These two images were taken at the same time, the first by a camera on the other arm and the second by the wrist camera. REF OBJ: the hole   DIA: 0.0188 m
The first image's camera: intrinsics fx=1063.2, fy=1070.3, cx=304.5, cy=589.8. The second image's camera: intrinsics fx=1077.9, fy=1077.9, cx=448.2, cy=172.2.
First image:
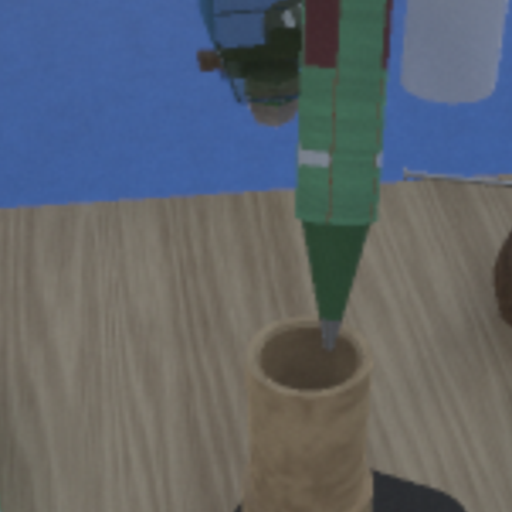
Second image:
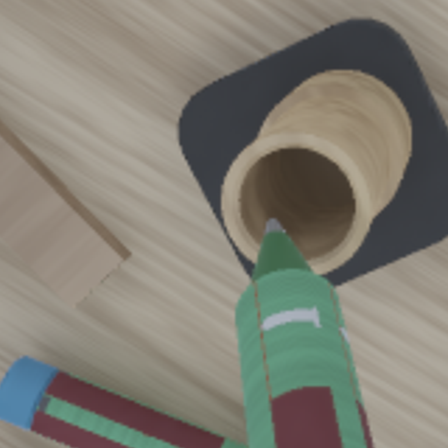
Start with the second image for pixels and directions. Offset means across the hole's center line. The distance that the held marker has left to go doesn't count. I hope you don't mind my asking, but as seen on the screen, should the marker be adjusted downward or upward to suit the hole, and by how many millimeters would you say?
Upward, 2 mm
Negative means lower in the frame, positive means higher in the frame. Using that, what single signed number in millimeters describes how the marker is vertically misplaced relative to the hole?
-2 mm
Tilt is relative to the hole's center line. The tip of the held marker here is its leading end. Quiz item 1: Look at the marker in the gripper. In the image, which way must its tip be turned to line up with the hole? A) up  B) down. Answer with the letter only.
B
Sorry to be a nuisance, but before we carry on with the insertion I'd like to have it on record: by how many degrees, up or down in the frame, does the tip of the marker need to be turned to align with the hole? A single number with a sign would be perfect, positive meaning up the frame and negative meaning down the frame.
-17°
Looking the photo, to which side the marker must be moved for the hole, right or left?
Right
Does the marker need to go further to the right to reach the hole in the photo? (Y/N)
Y
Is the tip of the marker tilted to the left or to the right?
The tip is tilted to the left.
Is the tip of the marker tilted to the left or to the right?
The tip is tilted to the left.
